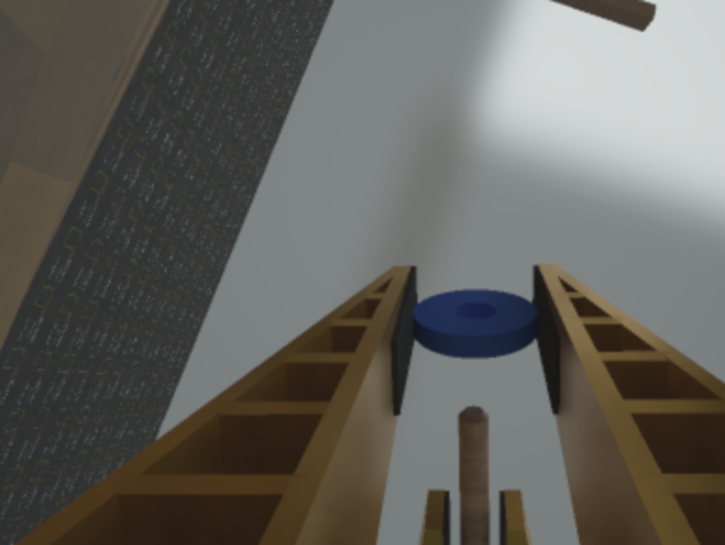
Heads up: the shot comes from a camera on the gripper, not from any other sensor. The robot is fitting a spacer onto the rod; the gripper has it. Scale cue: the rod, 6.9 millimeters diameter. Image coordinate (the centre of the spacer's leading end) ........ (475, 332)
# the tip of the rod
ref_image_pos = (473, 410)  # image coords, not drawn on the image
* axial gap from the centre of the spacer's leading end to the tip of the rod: 19.6 mm
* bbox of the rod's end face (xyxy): [463, 405, 483, 415]
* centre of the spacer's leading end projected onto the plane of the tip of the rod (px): (476, 414)
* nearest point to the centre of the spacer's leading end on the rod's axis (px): (472, 329)
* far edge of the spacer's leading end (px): (474, 309)
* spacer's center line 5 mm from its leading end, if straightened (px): (475, 310)
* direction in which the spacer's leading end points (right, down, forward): [0.02, 0.98, 0.19]
